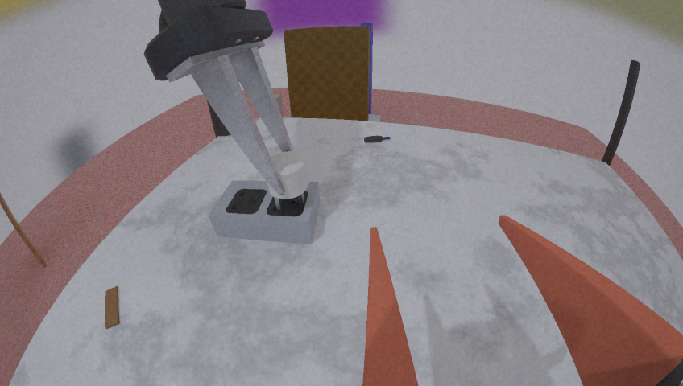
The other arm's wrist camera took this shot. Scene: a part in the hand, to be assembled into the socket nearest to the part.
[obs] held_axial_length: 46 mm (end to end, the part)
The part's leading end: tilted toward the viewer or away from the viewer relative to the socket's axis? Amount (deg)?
Toward, 1 deg

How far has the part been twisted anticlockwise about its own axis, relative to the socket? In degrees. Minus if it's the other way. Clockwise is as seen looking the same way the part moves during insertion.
-4

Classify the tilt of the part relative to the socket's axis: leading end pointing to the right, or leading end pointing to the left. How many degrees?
Right, 2 deg
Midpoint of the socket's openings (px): [287, 202]
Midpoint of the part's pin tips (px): [292, 201]
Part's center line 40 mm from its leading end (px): [285, 166]
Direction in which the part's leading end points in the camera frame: [0.05, 0.81, 0.59]
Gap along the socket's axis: 1 mm
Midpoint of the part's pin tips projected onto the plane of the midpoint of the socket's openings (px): [292, 202]
